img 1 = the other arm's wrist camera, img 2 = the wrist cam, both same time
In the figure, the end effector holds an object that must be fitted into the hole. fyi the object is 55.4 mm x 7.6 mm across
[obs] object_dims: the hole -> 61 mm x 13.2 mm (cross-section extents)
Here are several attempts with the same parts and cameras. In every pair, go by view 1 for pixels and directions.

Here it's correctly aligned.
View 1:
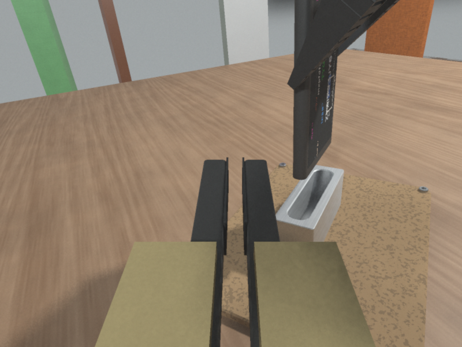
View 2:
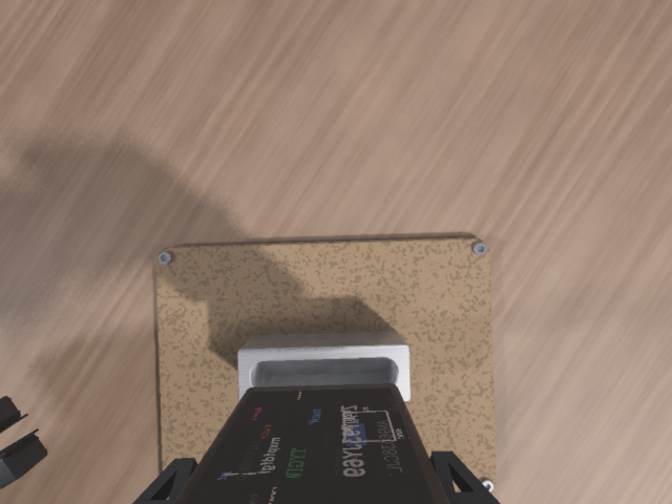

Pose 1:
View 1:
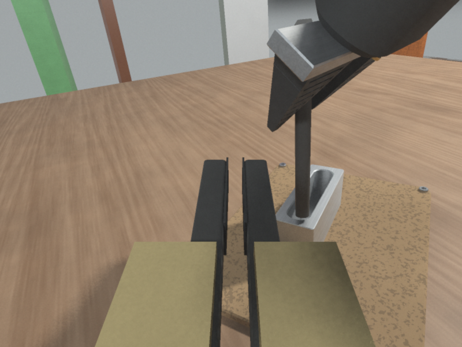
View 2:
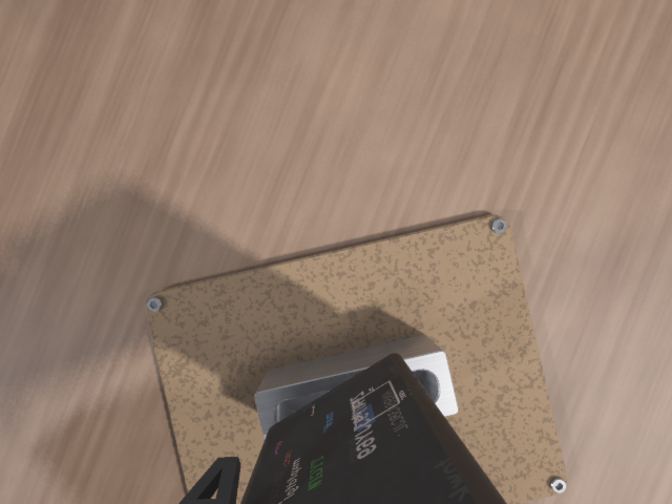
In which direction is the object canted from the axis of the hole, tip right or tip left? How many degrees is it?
1 degree right

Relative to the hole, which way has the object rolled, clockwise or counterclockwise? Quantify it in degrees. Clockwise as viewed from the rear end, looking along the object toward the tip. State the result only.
18 degrees counterclockwise

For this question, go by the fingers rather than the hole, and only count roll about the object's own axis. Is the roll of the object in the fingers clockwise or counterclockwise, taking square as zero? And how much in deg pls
29 degrees counterclockwise

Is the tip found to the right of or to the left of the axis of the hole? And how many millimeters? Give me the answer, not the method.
5.7 mm left

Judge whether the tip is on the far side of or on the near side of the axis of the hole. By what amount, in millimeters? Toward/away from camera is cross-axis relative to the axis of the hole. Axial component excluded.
4.9 mm to the near side
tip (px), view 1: (302, 191)
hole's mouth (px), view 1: (312, 191)
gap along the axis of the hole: 2.6 mm
